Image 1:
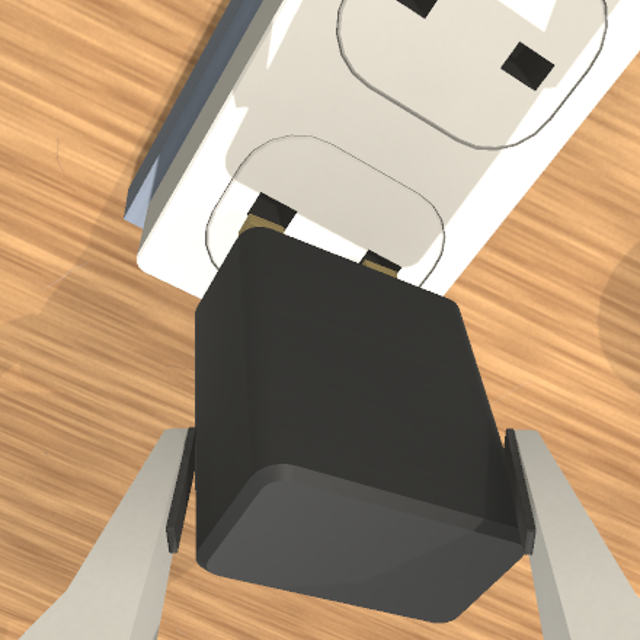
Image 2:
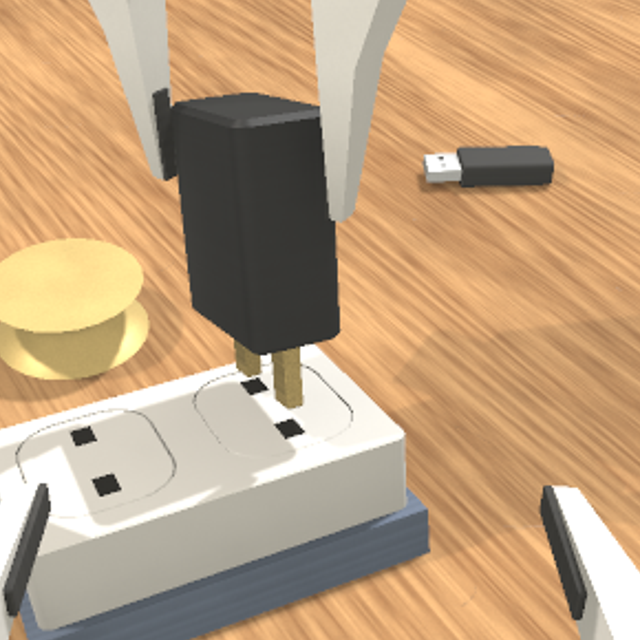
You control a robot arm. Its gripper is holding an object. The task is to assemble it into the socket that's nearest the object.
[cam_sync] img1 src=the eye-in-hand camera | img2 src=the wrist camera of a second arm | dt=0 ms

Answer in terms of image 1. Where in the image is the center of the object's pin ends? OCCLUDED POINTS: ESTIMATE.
(319, 250)
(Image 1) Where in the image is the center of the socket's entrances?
(326, 241)
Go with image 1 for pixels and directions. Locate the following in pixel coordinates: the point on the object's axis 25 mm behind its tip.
(335, 349)
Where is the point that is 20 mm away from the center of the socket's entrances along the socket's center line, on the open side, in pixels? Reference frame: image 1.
(332, 303)
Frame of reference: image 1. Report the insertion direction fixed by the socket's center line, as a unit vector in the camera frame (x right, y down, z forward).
[-0.06, -0.60, 0.80]
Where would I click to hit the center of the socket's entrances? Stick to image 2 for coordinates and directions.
(271, 406)
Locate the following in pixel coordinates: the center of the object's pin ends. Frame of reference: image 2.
(268, 387)
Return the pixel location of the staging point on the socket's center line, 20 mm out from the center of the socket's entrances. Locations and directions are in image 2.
(262, 331)
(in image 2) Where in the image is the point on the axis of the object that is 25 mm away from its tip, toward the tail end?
(260, 283)
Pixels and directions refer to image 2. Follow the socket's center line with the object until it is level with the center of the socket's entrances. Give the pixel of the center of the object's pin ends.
(271, 412)
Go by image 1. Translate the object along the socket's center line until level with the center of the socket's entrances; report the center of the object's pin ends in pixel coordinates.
(317, 231)
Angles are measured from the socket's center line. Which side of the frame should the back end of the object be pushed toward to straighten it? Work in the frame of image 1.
Left
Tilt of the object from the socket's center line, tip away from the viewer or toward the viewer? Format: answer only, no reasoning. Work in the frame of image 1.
Toward
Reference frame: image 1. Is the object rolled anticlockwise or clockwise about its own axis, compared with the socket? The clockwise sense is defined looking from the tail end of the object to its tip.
Anticlockwise
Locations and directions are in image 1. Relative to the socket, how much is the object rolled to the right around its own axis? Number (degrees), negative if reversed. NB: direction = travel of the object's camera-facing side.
-3
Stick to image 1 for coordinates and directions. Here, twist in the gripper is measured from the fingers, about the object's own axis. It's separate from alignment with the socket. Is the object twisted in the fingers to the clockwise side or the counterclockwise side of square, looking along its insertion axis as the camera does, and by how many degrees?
the clockwise side, 30 degrees
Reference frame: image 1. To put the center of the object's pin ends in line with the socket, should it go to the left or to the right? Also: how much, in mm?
1 mm right
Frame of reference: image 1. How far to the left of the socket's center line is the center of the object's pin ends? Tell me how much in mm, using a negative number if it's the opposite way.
+1
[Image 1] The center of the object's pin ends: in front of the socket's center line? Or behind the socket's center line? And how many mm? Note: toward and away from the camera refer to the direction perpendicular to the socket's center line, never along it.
2 mm in front
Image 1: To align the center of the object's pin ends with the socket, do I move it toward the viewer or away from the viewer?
Away
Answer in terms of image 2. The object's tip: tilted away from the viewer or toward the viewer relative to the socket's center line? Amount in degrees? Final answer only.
7° toward
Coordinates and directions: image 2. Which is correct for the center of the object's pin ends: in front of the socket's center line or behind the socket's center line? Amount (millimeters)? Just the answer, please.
3 mm in front
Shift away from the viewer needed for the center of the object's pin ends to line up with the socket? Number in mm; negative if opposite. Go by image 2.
+3
